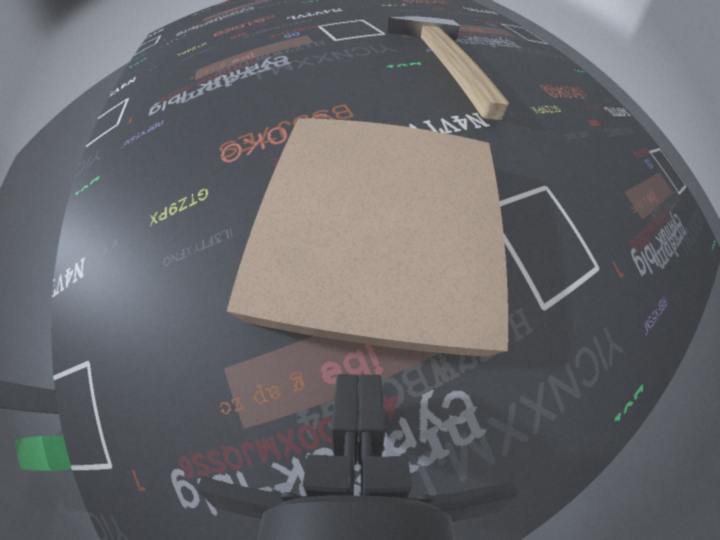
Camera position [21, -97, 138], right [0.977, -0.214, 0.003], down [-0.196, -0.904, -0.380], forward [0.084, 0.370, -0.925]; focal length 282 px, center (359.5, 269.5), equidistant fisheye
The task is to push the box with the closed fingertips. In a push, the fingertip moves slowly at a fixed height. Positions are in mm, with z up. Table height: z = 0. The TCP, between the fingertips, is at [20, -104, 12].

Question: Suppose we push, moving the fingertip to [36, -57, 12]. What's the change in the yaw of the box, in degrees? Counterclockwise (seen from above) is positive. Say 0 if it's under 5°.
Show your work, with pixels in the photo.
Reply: The push goes from [358, 395] to [371, 288].
In the photo, it goes mostly up.
The center of mass is at [382, 218].
The push's line passes through the center of mass.
Pushing up, through the center of mass, slides it with almost no turn.
Answer: 0
